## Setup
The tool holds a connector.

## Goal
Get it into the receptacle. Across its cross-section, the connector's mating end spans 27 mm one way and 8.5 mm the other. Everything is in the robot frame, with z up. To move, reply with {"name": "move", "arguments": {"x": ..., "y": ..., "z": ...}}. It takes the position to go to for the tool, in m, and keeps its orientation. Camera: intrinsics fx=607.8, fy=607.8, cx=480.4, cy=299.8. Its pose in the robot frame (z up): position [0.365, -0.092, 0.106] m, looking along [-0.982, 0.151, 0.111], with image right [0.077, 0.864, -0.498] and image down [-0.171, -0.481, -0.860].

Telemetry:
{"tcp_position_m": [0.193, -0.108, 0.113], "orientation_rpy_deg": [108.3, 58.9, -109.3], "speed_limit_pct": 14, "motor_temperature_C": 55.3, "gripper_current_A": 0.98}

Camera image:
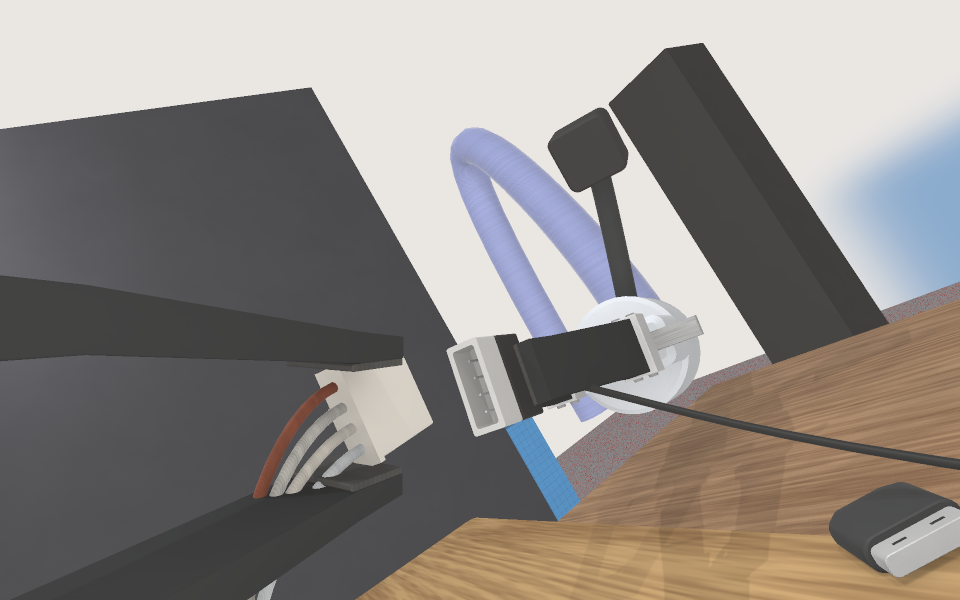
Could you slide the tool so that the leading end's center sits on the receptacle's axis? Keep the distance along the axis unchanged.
{"name": "move", "arguments": {"x": 0.197, "y": -0.104, "z": 0.107}}
